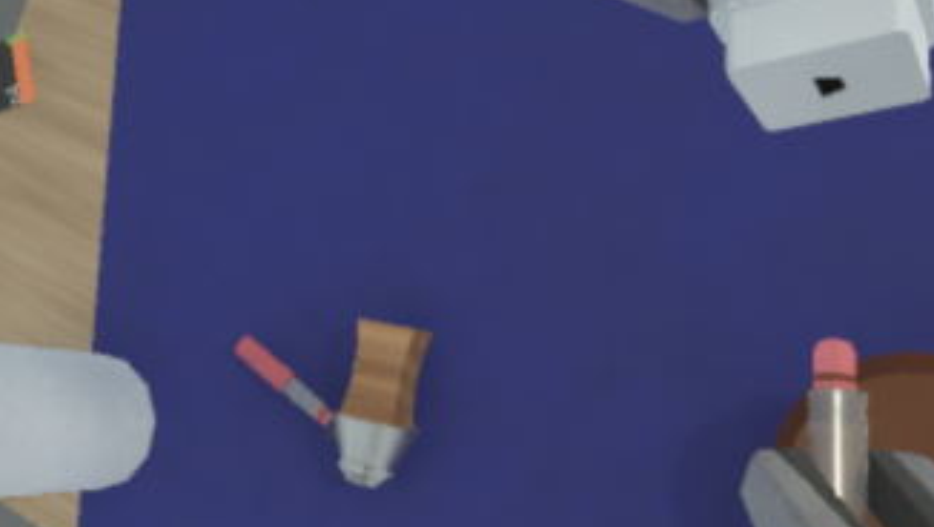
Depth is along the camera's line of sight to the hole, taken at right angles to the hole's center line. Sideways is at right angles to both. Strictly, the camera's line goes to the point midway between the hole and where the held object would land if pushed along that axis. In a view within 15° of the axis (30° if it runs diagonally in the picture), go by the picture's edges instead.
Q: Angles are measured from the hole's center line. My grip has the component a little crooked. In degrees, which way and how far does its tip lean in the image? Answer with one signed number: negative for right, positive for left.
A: -2.1°
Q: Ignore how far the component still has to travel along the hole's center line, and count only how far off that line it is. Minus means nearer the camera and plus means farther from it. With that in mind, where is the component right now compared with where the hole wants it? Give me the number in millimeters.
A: -4.5 mm
